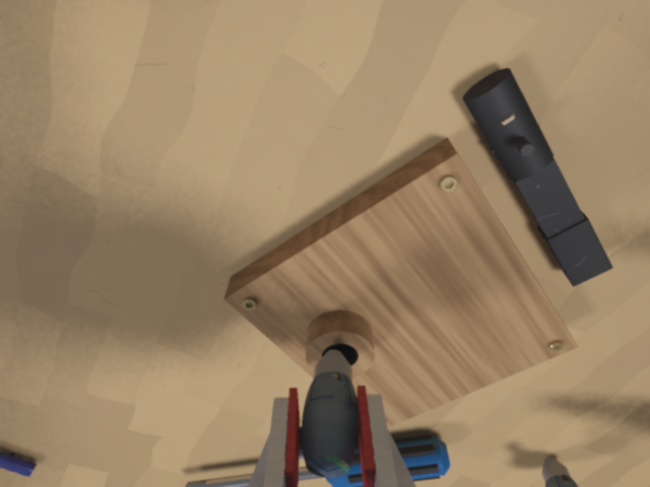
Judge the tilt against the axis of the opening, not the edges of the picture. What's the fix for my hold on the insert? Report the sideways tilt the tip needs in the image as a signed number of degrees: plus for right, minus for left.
-3°

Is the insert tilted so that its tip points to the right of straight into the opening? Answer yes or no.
yes

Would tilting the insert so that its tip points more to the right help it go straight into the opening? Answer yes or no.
no

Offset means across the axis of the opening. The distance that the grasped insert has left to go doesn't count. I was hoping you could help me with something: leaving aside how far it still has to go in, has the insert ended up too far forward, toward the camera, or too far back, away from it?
forward

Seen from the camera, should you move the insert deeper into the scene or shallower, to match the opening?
Deeper

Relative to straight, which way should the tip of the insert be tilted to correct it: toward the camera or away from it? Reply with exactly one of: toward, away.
away

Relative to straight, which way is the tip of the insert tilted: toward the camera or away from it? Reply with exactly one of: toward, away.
toward

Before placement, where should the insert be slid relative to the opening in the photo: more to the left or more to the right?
It should be slid more to the right.
